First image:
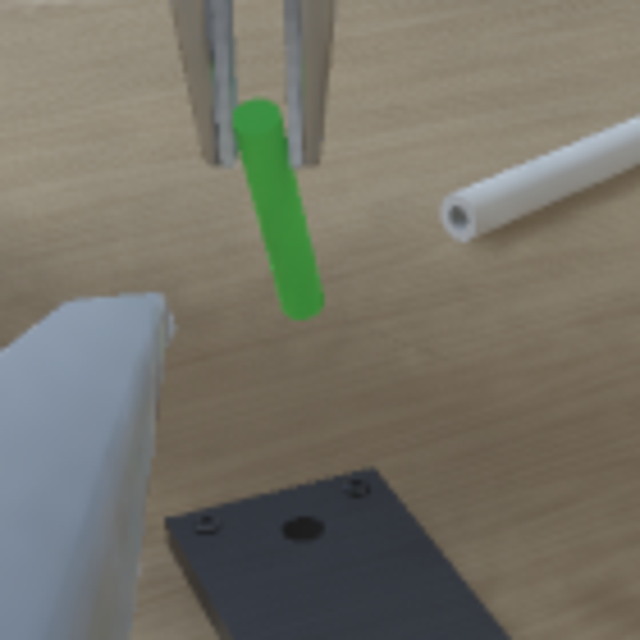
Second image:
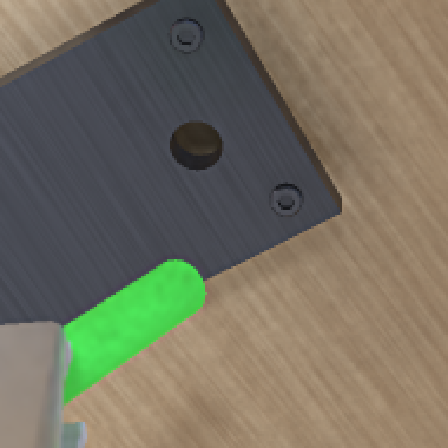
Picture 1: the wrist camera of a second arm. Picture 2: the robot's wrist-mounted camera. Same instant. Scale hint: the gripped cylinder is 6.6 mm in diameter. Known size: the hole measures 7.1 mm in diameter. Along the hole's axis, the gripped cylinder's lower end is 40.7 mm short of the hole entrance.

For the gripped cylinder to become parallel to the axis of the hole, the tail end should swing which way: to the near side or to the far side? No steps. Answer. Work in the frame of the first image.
Far side
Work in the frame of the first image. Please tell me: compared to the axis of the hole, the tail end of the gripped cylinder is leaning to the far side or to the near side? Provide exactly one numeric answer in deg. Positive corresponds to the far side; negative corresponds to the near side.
-24
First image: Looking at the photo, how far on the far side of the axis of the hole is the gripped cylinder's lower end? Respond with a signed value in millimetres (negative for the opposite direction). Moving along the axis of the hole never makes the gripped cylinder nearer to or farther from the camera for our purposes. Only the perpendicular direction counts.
1.3
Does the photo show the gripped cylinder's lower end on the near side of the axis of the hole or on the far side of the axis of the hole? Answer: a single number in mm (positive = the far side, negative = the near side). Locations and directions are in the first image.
1.3
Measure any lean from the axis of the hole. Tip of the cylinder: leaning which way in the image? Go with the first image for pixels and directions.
Right
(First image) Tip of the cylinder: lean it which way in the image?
Left
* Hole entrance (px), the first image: (303, 529)
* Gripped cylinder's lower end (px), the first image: (302, 302)
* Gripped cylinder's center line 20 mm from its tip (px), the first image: (280, 213)
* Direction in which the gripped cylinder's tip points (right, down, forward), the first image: [0.08, 0.57, 0.82]
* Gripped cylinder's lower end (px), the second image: (180, 287)
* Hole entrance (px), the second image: (196, 145)
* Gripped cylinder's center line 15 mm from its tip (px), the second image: (108, 335)
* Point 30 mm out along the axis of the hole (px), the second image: (175, 239)
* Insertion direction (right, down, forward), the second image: [0.01, -0.43, 0.90]
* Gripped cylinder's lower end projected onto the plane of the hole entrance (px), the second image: (207, 153)
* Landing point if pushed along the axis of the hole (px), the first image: (311, 524)
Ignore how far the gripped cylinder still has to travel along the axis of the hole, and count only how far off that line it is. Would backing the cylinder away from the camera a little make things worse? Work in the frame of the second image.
Yes
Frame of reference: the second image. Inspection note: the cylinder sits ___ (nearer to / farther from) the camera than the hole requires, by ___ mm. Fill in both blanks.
Farther from, 0.7 mm
